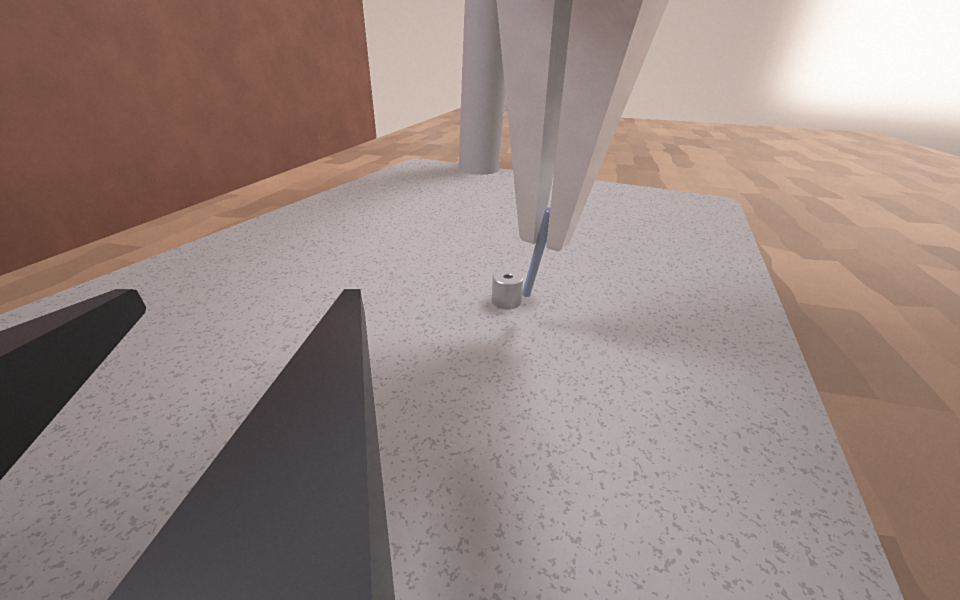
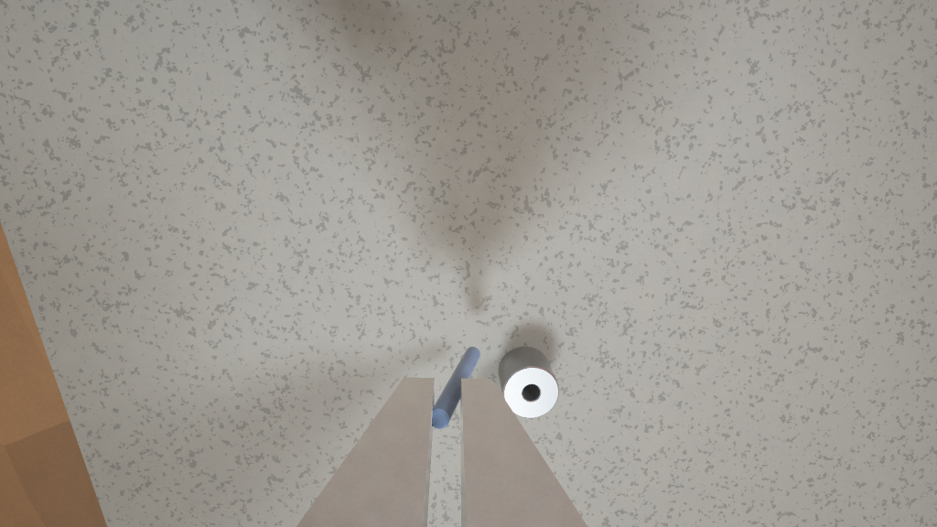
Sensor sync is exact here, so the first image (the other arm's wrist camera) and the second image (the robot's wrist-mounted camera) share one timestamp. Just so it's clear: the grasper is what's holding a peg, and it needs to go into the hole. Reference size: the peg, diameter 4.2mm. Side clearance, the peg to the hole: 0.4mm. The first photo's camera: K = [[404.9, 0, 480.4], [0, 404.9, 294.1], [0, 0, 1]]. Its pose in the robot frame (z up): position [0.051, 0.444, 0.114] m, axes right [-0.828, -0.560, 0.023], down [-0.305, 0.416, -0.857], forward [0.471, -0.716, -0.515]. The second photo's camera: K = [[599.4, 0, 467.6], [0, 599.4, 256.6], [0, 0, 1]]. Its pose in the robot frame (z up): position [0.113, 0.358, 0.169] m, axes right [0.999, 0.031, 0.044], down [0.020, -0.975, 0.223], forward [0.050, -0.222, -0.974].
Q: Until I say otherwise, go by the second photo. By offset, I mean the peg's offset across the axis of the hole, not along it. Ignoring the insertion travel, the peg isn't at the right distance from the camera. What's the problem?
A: It's too close to the camera.
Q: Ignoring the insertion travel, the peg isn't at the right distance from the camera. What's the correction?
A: Move it farther from the camera.
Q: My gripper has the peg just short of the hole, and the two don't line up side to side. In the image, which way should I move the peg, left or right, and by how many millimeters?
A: Right, 13 mm
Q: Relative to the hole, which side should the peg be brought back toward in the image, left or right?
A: Right
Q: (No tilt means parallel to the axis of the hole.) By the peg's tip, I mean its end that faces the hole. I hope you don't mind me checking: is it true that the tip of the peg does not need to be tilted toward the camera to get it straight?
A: No
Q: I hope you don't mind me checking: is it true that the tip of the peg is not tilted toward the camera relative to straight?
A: Yes
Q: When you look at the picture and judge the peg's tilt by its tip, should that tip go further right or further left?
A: The tip should go further left.
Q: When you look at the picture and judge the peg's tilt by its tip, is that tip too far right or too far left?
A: The tip is too far right.
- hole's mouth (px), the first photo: (508, 276)
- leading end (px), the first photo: (525, 294)
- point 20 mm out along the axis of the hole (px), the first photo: (510, 240)
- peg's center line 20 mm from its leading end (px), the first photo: (535, 261)
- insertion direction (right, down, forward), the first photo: [-0.02, 0.86, 0.52]
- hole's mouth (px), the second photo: (531, 393)
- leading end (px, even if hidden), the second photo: (472, 353)
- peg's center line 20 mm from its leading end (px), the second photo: (460, 377)
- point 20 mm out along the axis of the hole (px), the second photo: (543, 428)
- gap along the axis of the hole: 1 mm
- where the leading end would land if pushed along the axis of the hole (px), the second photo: (472, 352)
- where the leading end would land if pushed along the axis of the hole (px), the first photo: (525, 295)
